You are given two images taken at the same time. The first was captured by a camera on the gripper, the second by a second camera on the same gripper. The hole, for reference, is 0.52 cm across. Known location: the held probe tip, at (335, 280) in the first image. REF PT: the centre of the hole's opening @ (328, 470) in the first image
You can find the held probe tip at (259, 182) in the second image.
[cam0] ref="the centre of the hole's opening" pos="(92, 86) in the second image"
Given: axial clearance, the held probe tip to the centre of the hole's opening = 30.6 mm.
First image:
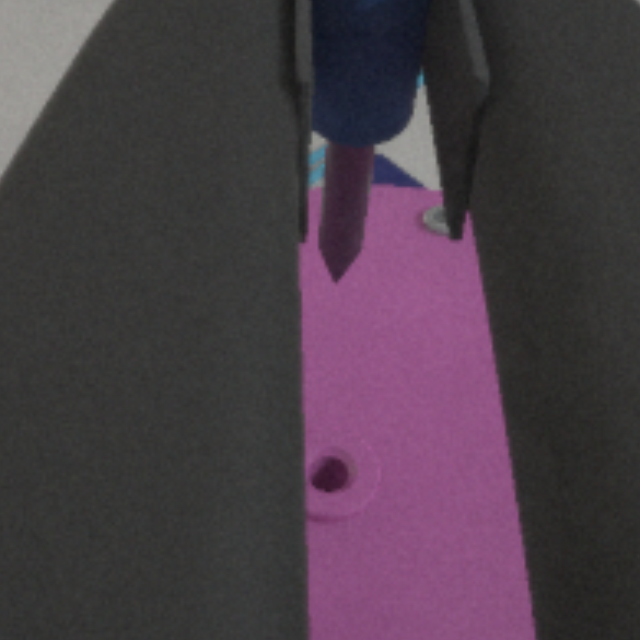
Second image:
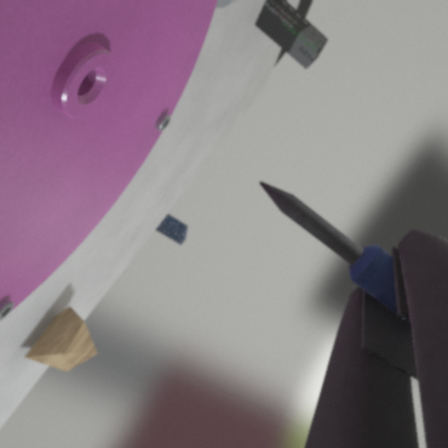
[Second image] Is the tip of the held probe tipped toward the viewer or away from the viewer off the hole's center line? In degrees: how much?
4.4° away
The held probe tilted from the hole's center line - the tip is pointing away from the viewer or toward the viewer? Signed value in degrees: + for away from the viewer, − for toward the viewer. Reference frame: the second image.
+4.4
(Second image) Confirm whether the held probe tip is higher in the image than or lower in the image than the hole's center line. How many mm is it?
3.3 mm higher
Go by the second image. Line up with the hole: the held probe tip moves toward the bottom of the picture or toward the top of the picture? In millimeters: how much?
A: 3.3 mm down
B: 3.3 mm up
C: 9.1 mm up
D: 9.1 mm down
A
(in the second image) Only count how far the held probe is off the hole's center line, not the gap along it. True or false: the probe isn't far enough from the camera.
False
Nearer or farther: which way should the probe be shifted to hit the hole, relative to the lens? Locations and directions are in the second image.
Nearer
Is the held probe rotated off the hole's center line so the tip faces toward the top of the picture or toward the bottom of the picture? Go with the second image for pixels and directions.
up
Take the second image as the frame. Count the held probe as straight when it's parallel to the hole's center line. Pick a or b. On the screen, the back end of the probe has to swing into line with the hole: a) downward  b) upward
b
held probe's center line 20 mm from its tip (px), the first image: (349, 164)
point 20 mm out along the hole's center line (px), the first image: (337, 384)
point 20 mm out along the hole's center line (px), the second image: (200, 160)
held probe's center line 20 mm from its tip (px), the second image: (334, 239)
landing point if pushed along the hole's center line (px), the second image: (114, 79)
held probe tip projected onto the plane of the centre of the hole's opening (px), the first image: (323, 426)
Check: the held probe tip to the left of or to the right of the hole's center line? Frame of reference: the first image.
left
